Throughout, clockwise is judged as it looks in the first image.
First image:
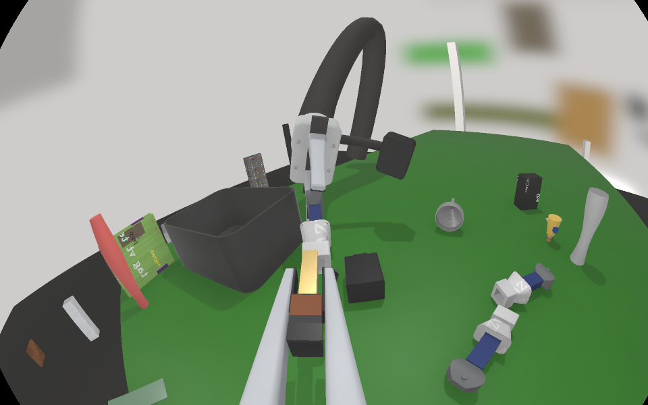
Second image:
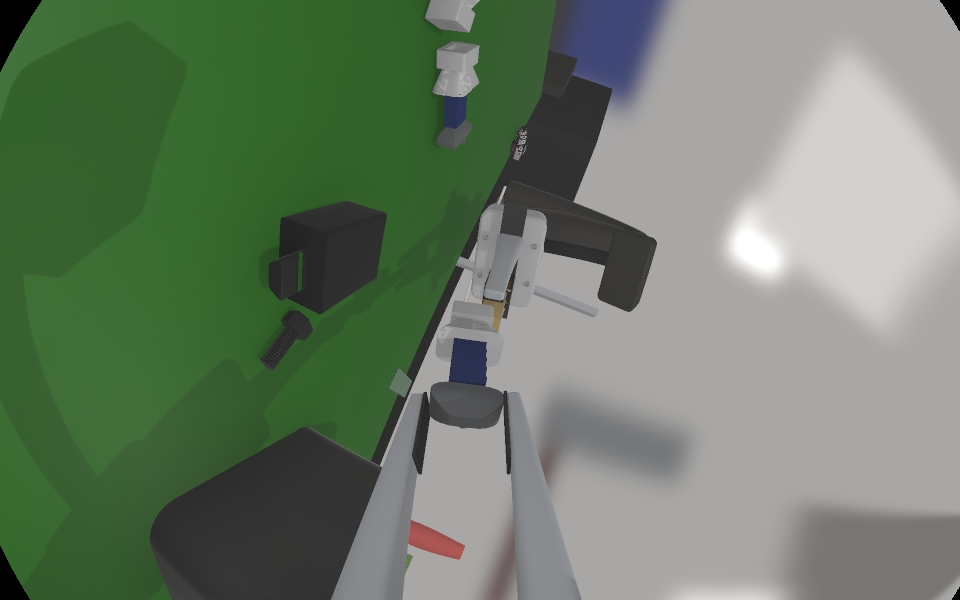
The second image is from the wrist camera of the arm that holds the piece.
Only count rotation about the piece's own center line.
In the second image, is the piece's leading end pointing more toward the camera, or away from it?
away

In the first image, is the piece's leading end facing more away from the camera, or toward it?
toward

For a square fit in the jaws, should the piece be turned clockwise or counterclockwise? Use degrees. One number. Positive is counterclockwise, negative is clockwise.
-11.5
